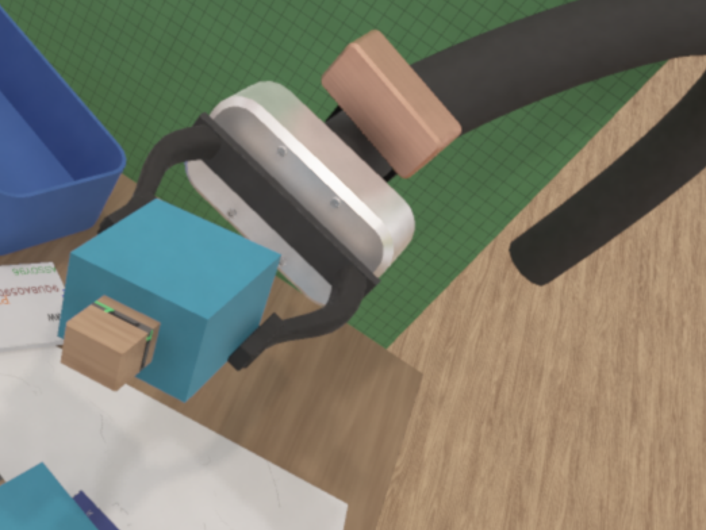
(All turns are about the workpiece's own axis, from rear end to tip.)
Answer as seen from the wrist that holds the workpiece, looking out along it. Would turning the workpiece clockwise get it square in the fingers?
No
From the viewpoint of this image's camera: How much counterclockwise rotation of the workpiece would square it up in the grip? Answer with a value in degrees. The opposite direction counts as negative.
-22
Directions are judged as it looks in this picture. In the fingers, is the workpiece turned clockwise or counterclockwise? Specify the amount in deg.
Counterclockwise, 22 degrees
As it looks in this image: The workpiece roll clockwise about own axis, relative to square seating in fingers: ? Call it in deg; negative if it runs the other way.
-22
